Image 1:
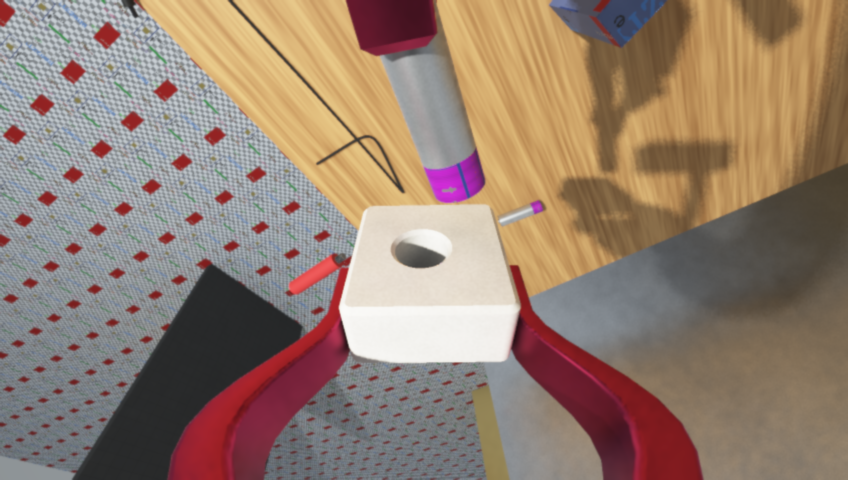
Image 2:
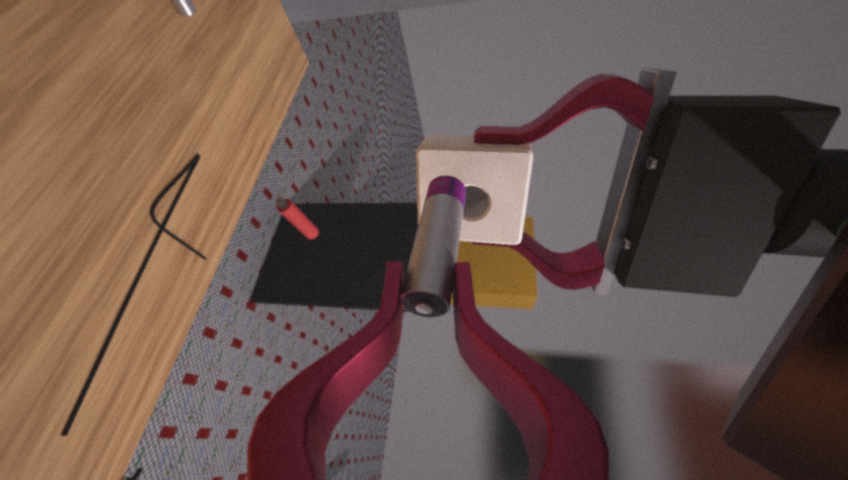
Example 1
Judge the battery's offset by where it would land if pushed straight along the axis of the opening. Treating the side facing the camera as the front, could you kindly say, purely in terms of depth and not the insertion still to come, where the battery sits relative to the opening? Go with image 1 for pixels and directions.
Behind it
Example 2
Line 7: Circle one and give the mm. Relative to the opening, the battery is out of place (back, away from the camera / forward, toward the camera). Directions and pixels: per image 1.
Back, away from the camera, 8.8 mm
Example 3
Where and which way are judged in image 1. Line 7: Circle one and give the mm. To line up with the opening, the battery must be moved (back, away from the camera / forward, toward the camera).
Forward, toward the camera, 8.8 mm
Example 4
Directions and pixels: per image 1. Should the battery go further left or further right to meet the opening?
left
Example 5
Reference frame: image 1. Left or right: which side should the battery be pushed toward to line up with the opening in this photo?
left
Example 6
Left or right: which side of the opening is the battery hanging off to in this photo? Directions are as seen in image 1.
right
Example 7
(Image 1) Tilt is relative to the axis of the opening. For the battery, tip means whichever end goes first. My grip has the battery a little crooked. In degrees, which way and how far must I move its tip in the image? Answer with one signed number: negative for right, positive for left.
18.6°
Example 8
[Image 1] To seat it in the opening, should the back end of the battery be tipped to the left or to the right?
right
